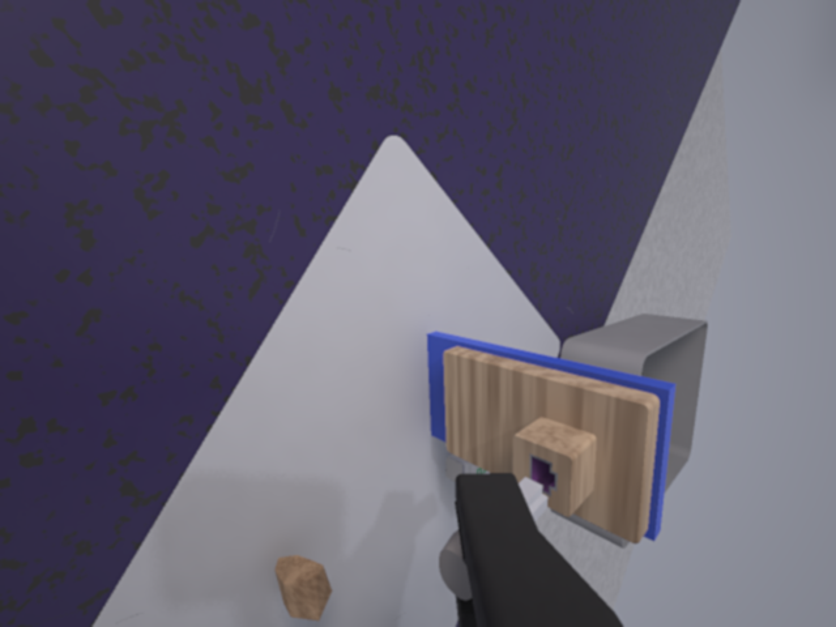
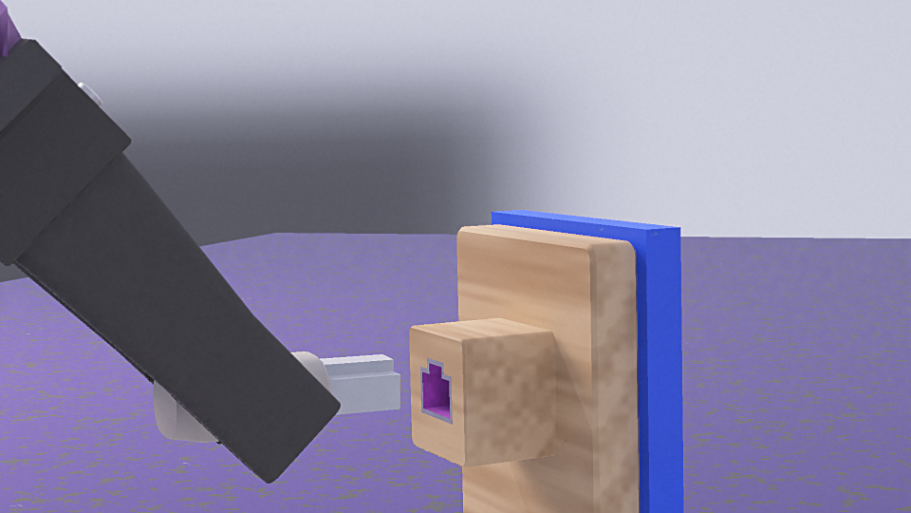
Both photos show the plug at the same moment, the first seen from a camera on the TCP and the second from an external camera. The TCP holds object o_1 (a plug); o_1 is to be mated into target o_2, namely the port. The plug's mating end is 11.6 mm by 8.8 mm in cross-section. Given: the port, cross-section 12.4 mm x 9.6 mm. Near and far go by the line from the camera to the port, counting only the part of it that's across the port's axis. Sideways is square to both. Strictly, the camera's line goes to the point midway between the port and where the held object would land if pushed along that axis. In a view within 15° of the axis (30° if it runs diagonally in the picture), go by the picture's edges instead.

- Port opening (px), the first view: [540, 474]
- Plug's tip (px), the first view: [533, 494]
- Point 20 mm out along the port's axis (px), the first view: [510, 501]
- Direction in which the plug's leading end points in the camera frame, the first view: [0.70, -0.20, 0.69]
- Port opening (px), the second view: [436, 394]
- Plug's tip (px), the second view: [388, 385]
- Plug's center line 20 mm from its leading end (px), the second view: [289, 393]
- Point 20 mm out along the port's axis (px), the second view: [339, 405]
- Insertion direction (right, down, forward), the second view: [0.90, -0.06, 0.43]
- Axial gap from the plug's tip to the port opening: 0.0105 m
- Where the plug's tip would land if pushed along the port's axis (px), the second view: [438, 379]
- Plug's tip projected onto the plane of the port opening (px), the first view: [547, 481]
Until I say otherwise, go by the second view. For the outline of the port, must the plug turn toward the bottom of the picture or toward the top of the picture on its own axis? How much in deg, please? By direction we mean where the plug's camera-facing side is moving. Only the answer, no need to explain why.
4 degrees up
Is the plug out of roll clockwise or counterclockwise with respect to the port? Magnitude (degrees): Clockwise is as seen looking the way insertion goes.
4 degrees clockwise
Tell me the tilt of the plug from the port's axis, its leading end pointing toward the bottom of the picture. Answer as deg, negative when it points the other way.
1
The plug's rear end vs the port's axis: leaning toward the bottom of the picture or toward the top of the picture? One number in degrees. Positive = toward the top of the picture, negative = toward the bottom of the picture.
1
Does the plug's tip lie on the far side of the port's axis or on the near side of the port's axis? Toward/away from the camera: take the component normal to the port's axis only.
Near side
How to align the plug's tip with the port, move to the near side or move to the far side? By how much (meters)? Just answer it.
0.0017 m to the far side
